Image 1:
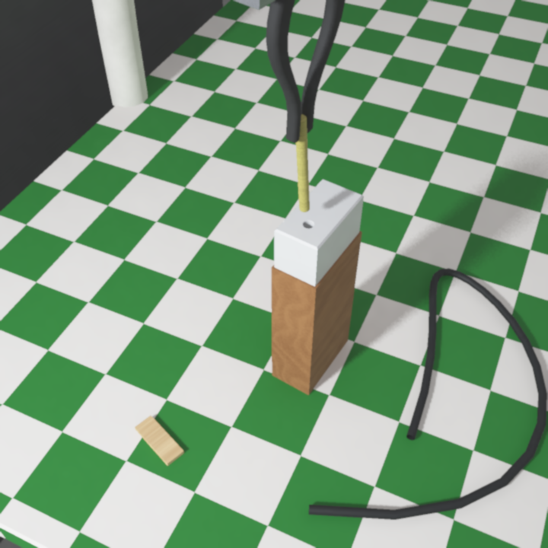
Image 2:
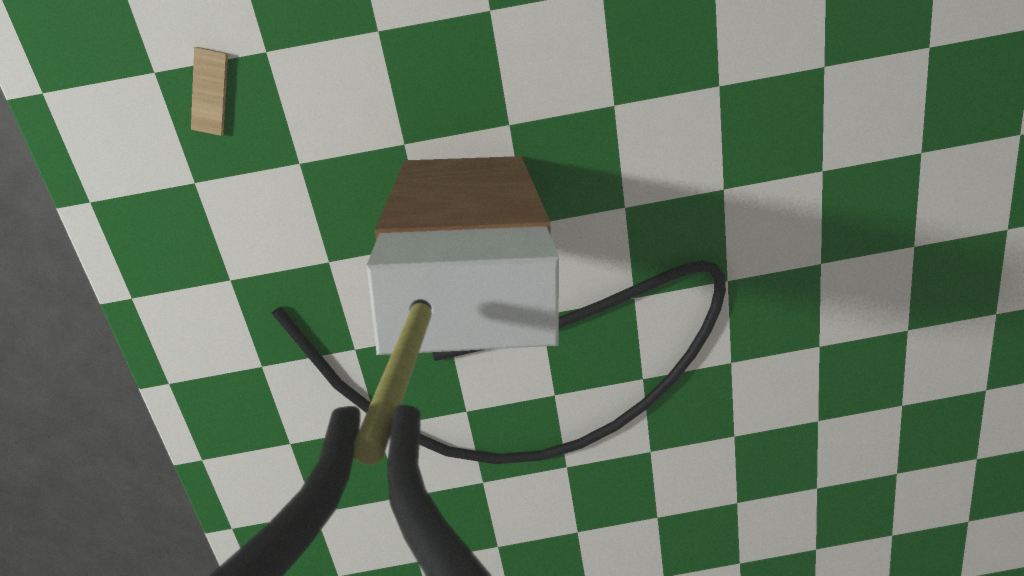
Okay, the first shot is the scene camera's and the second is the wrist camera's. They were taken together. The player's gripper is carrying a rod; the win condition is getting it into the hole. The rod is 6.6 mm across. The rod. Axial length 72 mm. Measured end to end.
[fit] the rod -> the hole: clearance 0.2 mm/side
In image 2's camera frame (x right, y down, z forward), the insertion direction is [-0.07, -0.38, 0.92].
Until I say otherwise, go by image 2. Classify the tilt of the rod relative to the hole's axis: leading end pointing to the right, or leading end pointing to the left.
Right
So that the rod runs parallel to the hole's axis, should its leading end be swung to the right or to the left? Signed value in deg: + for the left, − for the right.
+5
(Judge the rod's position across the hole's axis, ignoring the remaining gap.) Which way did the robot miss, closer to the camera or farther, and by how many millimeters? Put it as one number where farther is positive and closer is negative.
-4 mm
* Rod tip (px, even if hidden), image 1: x=304, y=209
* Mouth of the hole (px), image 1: x=308, y=224
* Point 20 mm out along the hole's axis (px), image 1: x=309, y=200
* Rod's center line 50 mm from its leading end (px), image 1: x=301, y=148
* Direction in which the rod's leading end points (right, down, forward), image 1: [0.07, 0.62, 0.78]
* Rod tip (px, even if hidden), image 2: x=421, y=311
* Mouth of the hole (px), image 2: x=421, y=309
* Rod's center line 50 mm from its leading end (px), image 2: x=388, y=397
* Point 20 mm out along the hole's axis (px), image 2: x=417, y=337
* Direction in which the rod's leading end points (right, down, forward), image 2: [0.02, -0.36, 0.93]
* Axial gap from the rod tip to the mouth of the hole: 10 mm
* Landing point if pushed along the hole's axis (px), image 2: x=423, y=298
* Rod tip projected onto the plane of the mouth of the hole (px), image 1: x=304, y=221
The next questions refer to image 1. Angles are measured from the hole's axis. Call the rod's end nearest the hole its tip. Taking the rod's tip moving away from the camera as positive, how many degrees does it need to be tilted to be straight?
-4°
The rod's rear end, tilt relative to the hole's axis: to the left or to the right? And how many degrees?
Left, 3 deg
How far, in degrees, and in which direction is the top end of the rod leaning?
3° to the left
